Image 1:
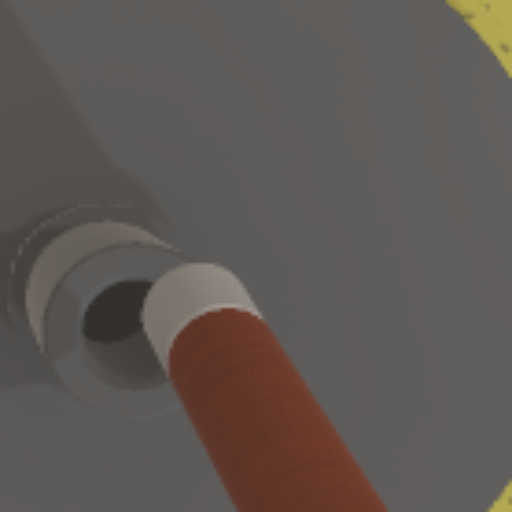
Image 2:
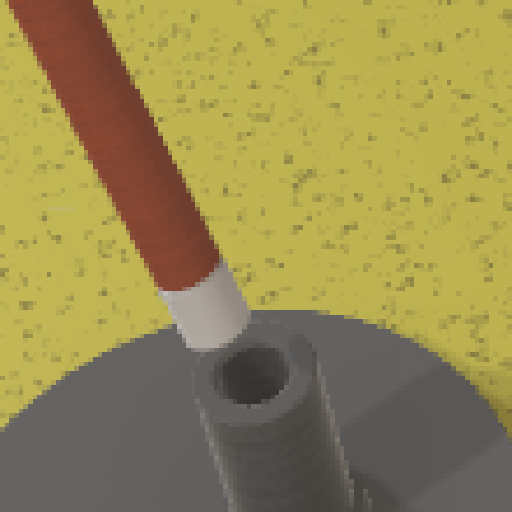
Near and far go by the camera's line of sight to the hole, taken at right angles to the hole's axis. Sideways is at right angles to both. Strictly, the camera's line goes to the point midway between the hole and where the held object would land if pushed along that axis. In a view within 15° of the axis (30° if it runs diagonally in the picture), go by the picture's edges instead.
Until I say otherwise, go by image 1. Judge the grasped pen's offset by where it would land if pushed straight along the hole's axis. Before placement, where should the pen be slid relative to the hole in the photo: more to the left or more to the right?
It should be slid more to the left.
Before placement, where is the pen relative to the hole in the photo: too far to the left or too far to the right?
It's too far to the right.
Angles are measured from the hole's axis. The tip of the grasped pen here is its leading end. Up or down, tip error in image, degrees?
Up 17.6°
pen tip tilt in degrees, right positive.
-5.3
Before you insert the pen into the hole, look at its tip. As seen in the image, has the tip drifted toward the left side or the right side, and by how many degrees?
The left side, 5.3 degrees
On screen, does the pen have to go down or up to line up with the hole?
Down
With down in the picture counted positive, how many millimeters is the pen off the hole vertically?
-4.2 mm
